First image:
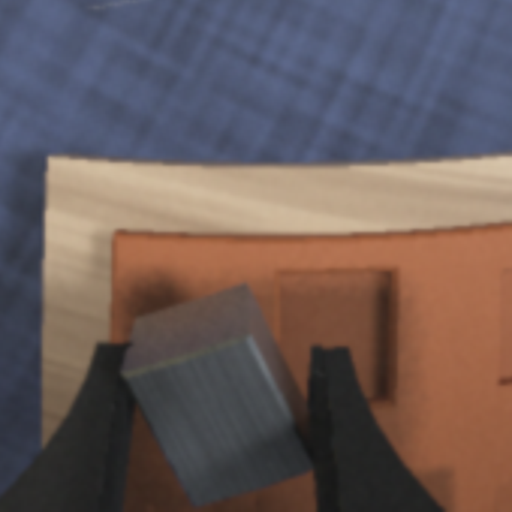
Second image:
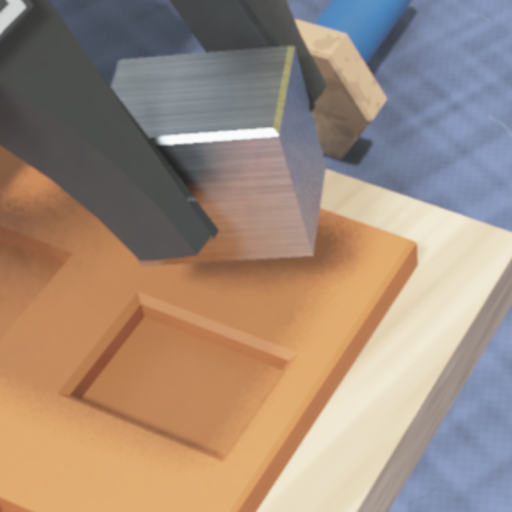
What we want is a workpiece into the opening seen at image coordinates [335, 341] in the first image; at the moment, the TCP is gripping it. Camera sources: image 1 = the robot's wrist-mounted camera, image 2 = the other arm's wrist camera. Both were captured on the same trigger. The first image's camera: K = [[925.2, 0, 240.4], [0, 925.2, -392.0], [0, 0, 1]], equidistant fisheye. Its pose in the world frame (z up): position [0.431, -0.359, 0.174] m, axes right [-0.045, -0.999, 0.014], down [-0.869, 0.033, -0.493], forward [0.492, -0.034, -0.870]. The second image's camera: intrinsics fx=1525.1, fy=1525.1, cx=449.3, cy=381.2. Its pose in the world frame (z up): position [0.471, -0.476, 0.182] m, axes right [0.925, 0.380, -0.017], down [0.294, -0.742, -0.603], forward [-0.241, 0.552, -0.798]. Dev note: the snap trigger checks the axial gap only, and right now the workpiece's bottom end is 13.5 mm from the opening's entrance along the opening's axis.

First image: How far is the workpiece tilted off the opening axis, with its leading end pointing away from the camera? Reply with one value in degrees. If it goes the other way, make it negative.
-7

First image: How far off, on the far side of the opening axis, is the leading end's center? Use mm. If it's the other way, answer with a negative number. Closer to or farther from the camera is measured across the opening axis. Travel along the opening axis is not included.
-4.0

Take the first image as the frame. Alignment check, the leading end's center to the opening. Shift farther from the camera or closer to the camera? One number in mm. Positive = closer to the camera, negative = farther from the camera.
-4.0

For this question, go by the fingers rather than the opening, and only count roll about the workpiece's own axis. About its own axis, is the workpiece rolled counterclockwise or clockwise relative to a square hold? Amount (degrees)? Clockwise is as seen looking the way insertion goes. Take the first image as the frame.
23 degrees counterclockwise

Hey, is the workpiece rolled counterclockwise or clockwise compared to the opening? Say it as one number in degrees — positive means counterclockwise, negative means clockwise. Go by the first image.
23

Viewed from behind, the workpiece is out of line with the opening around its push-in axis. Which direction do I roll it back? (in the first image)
Clockwise

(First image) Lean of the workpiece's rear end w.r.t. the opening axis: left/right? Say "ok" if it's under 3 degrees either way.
ok

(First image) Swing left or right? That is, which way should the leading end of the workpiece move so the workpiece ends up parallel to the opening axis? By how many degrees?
1 degree left

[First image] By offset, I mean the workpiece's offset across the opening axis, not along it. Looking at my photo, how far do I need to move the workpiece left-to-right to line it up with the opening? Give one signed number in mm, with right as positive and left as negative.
+17.5 mm
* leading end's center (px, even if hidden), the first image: x=222, y=362
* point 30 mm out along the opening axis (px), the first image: x=361, y=396
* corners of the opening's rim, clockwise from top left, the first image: x=280, y=275, x=392, y=271, x=390, y=402, x=278, y=407
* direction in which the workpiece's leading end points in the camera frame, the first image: [-0.01, 0.37, 0.93]
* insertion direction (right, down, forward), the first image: [-0.01, 0.49, 0.87]
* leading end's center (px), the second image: x=236, y=219
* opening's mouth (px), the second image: x=178, y=373
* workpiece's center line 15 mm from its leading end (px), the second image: x=207, y=134
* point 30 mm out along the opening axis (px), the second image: x=139, y=222
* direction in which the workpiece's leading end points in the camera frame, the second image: [0.13, 0.64, 0.75]
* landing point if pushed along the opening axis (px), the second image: x=248, y=284
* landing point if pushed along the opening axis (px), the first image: x=223, y=339
